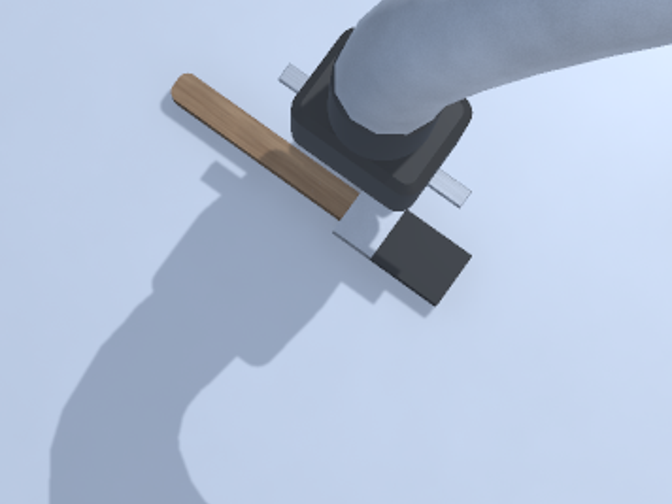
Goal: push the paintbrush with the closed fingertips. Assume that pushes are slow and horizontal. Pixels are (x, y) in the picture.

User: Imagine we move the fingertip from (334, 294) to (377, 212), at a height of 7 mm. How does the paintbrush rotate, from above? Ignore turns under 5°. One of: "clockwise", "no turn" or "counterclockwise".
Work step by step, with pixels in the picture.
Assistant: In the picture, it goes mostly up.
The center of mass is at (334, 196).
The push's line passes right of the center of mass.
Pushing up, right of the center of mass, turns it counterclockwise.
Answer: counterclockwise
